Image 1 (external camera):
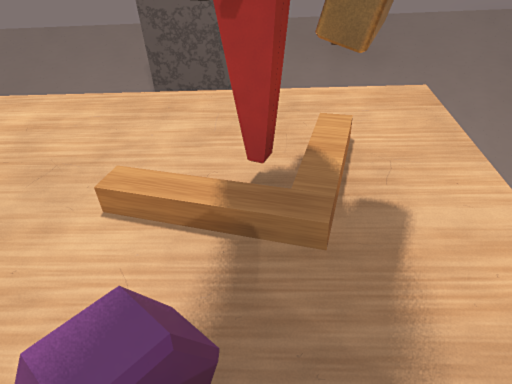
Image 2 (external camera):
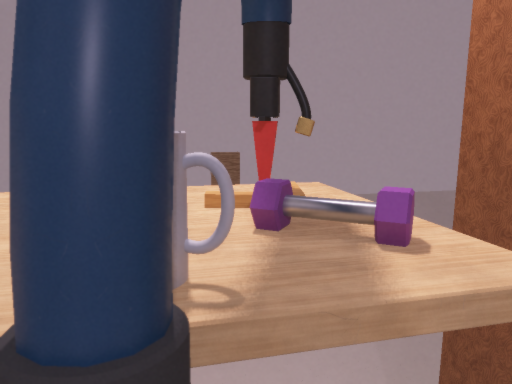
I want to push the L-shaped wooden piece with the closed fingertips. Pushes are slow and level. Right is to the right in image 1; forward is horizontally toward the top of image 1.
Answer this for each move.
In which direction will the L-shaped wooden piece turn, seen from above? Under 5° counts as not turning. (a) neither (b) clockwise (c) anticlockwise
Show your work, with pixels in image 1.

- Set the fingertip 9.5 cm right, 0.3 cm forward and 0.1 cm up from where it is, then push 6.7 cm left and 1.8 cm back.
Center of mass: (263, 183)
Path: (401, 149) to (303, 168)
Looking along the push, its line passes 0.1 cm right of the center of mass.
That leaves almost no lever to turn it.
Answer: a
